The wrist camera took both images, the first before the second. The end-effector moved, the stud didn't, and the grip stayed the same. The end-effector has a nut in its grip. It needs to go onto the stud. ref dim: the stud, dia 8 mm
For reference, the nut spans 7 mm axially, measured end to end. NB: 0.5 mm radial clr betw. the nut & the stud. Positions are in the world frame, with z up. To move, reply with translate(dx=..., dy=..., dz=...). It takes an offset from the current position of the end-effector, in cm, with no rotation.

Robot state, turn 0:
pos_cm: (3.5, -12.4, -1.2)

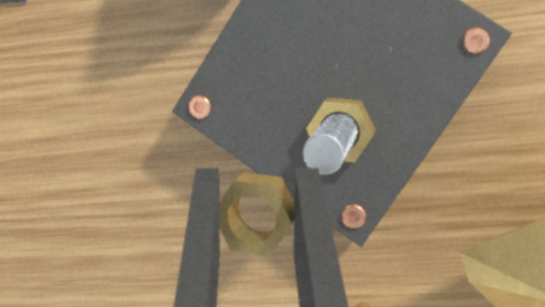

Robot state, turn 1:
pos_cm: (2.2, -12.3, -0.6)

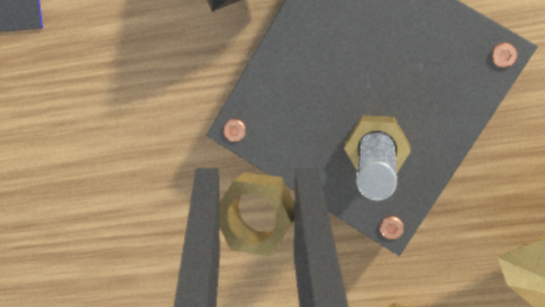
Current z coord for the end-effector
-0.6 cm

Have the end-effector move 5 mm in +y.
translate(dx=0.0, dy=0.5, dz=0.0)

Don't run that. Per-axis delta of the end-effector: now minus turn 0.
(-1.3, 0.1, 0.6)
